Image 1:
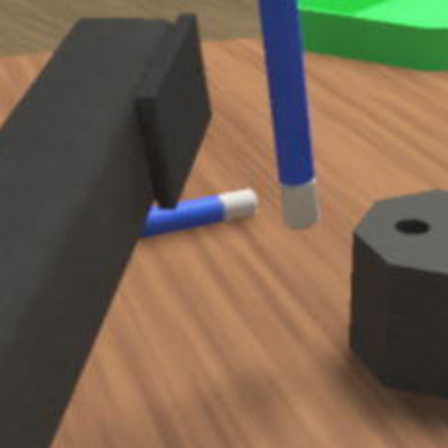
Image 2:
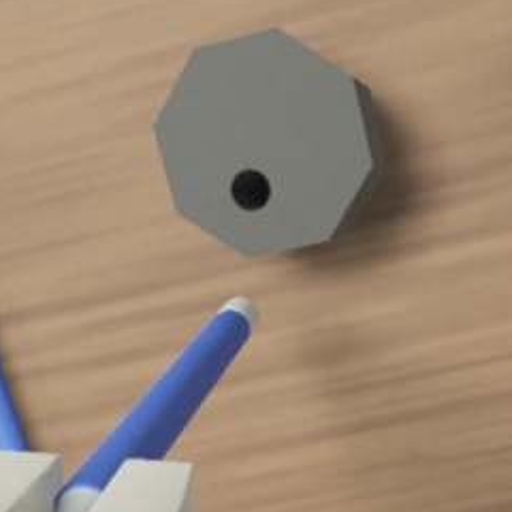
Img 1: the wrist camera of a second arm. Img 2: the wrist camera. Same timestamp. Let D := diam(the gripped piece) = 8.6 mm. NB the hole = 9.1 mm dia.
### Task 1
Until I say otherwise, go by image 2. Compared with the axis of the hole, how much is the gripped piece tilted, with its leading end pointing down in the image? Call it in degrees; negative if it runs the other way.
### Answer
-7
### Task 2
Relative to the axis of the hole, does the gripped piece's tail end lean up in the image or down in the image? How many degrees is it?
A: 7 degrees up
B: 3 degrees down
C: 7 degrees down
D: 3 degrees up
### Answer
C
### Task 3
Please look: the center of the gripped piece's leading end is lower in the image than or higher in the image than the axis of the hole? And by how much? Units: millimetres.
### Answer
Lower, 27 mm
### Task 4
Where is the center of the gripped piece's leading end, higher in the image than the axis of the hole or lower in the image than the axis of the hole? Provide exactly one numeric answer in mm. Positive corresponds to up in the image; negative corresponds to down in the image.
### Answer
-27
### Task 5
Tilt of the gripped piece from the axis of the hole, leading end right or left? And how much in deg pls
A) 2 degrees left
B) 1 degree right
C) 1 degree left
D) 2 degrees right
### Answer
A
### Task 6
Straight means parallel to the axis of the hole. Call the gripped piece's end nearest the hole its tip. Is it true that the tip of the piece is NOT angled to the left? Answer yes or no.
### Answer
no
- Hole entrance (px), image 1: (412, 226)
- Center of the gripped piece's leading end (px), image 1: (301, 223)
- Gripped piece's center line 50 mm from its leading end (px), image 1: (280, 25)
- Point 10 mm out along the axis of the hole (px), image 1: (414, 189)
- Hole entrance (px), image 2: (250, 190)
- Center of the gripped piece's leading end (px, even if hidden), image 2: (241, 315)
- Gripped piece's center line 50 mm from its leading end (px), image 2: (191, 379)
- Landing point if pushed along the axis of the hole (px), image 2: (244, 314)
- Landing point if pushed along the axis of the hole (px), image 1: (301, 232)
